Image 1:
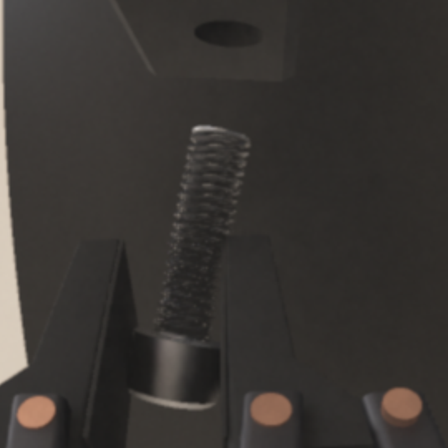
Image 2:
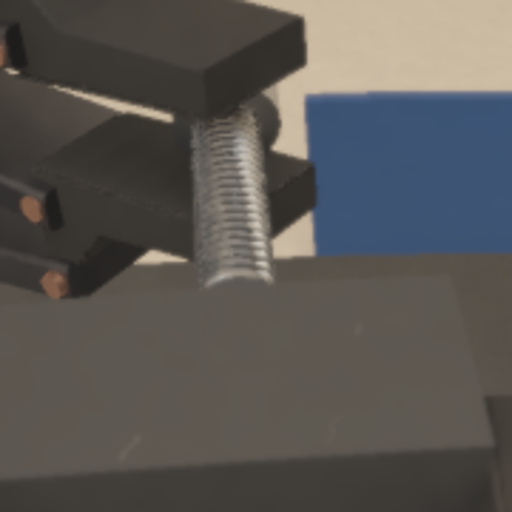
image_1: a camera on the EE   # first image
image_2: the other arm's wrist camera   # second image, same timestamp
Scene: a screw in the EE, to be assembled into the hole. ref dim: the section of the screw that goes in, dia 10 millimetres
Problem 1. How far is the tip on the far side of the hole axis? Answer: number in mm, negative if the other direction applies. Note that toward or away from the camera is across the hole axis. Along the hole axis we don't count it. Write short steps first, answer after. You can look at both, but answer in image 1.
Image 1: tip at [221, 134], hole at [229, 34]
Image 2: tip at [237, 301], hole at [204, 400]
Let g be the gap along the axis, d the offset away from image 1's camera, and s the offset to the right in image 1
s ≈ 0.1 mm
In image 1 it looks 16.4 mm out along the axis: 0.92 g + 0.38 d = 16.4
In image 2 it looks 4.1 mm across the axis (right is positive): 0.99 d + 0.16 s = 4.1
Solving: g = 16.1 mm, d = 4.1 mm
Final answer: 4.1
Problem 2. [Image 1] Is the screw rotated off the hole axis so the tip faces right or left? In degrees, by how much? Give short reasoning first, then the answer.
Tip at [221, 134]
30 mm back along its center line: [185, 315]
If it were straight, that would be at [209, 318]
The difference has a component of 24.6 px left
At about 6.22 px/mm, that's 24.6 / 6.22 = 4.0 mm
Its back end leans asin(4.0 / 30) = 8° that way, so its tip points right
Final answer: Right, 8 deg
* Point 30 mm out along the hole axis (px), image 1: [215, 215]
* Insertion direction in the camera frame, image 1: [0.06, -1.00, -0.05]
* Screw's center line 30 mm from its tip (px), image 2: [227, 143]
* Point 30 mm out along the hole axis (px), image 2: [202, 236]
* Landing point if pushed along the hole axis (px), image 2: [241, 396]
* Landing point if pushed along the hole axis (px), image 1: [229, 43]
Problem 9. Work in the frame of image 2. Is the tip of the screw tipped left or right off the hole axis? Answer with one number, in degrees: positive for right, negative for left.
1
